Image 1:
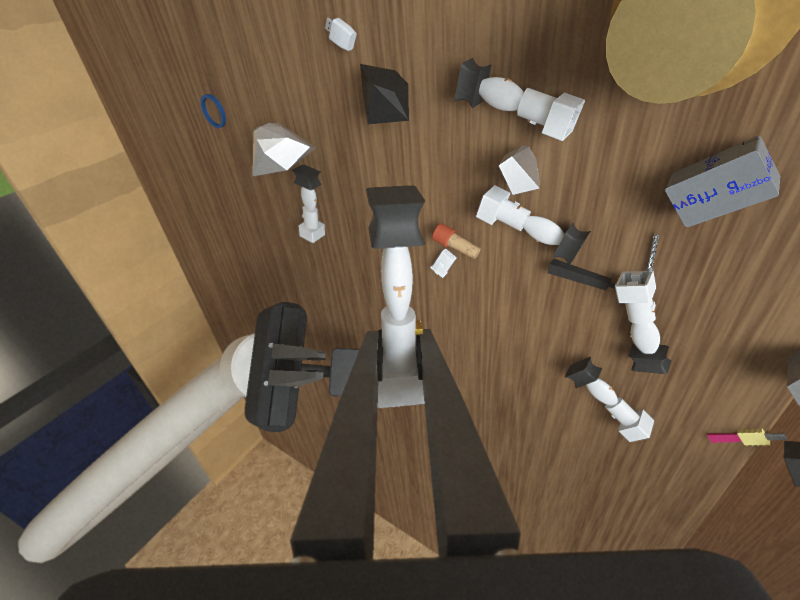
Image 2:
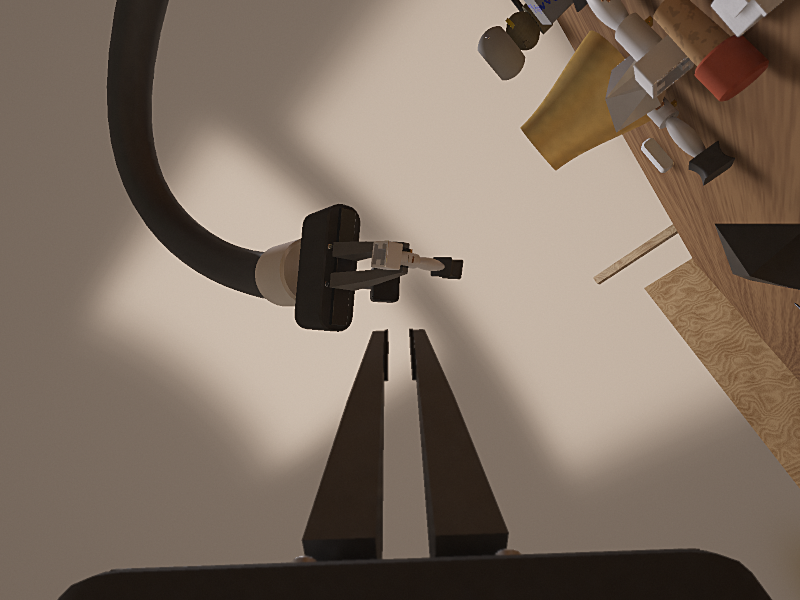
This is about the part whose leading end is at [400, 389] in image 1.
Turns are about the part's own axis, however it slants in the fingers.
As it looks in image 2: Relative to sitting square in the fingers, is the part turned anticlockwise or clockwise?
Clockwise
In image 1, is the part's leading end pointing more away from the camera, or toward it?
Away
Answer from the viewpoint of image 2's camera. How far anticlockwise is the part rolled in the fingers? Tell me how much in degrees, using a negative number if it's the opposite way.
-5
